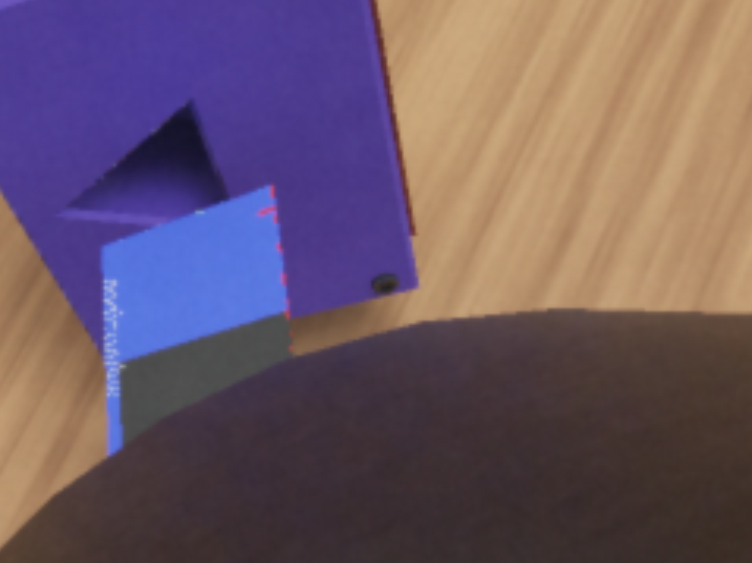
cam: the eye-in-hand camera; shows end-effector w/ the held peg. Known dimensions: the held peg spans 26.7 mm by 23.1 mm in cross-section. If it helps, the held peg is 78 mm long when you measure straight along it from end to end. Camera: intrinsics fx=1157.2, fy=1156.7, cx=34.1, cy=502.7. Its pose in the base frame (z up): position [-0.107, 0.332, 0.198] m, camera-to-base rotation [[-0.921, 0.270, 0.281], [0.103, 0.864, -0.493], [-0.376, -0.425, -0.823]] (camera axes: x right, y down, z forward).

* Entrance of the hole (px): (162, 186)
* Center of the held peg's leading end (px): (204, 241)
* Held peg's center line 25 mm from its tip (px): (216, 379)
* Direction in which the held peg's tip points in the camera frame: [0.00, -0.89, 0.46]
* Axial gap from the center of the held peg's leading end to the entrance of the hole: 12 mm
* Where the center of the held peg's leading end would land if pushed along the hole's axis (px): (198, 179)

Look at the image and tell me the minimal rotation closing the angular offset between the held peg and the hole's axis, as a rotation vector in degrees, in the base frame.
[0, 0, 1]

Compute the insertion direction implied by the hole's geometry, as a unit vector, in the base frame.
[-0.10, -0.99, 0.00]

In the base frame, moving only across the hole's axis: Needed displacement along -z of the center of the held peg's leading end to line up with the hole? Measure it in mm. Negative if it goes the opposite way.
-1

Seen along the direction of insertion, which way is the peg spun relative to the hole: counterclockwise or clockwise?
It's spun clockwise.

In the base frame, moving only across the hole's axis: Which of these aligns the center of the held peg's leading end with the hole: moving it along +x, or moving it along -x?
+x
